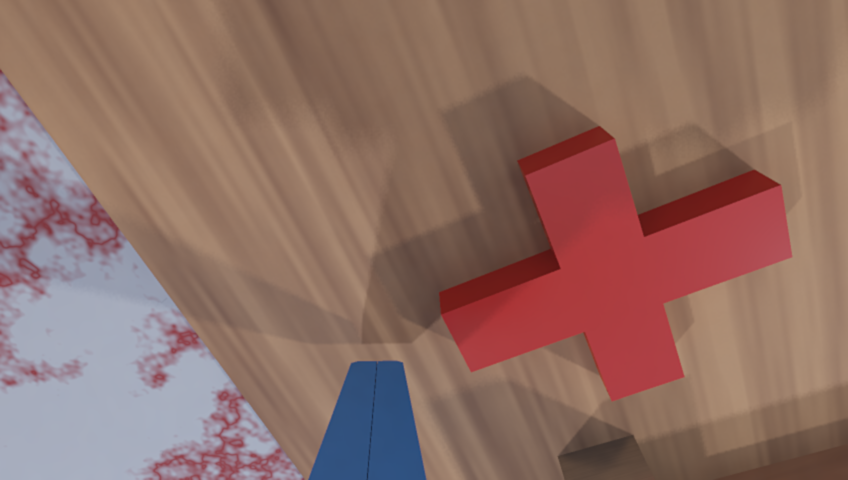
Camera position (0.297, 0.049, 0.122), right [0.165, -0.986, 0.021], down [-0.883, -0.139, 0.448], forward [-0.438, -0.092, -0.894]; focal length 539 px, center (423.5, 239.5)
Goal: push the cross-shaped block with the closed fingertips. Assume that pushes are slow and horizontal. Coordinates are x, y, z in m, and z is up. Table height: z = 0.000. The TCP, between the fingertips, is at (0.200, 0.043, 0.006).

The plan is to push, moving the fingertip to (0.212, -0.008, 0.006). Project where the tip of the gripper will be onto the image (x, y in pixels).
(569, 352)

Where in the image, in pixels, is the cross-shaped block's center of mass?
(606, 275)

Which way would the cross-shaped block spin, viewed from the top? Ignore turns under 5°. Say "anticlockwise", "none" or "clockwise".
anticlockwise
